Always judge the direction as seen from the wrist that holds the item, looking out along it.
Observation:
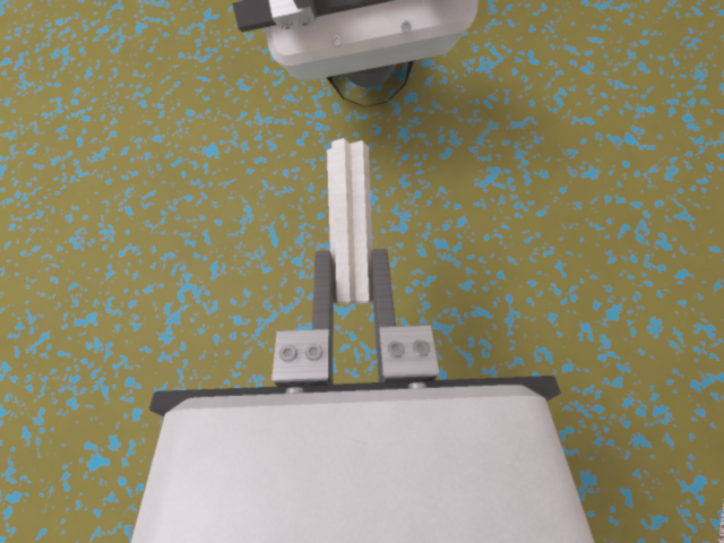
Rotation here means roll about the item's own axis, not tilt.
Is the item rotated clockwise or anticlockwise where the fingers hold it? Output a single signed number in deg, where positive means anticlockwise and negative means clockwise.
26.7
